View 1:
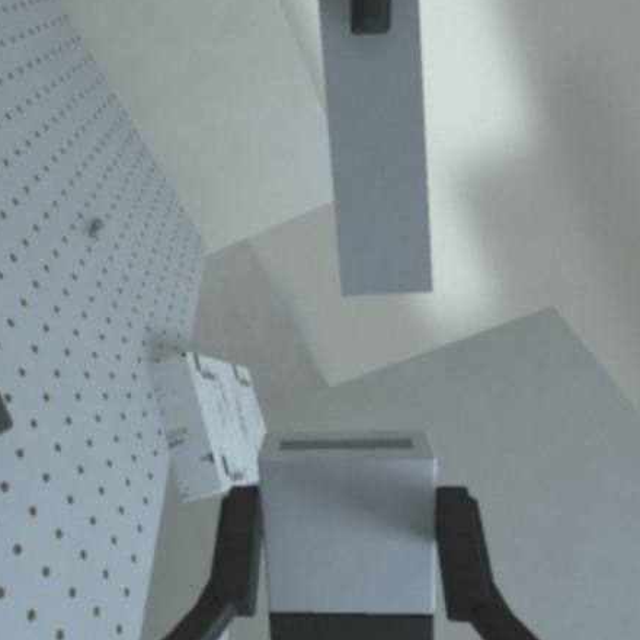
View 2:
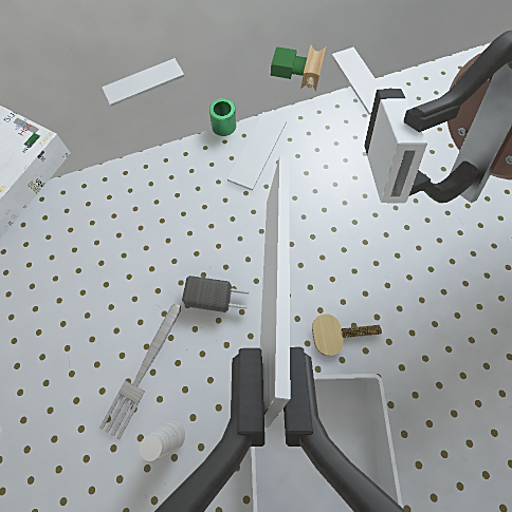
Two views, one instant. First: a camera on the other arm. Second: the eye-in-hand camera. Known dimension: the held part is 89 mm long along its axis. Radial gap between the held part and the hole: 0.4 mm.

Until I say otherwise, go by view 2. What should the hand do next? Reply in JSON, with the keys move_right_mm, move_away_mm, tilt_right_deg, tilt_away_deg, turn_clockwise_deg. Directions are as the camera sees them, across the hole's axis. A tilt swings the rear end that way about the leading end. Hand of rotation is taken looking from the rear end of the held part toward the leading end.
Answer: {"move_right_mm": 51.8, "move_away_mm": 30.4, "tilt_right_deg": 3, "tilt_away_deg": -2, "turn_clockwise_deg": -10}
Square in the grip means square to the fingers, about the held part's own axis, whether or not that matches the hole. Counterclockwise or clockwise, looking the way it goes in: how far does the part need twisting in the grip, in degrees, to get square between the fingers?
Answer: counterclockwise, 12 degrees
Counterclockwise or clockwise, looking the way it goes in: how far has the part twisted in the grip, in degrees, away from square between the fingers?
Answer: clockwise, 12 degrees
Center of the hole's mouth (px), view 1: (345, 443)
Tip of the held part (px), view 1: (386, 293)
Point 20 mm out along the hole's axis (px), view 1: (342, 354)
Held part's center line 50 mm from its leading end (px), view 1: (376, 122)
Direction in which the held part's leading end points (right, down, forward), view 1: [0.09, 0.98, 0.19]
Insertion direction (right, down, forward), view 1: [0.05, 0.97, 0.23]
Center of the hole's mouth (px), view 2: (402, 175)
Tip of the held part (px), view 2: (277, 180)
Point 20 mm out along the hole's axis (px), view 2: (413, 205)
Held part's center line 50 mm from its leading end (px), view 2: (274, 285)
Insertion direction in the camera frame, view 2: [0.05, -0.71, 0.70]
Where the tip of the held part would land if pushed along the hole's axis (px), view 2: (276, 151)
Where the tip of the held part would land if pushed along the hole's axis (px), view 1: (387, 355)
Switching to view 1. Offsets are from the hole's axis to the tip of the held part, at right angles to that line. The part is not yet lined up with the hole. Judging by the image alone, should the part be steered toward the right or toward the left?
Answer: Toward the left
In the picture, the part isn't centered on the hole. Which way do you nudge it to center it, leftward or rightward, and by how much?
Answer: Leftward, 11 mm
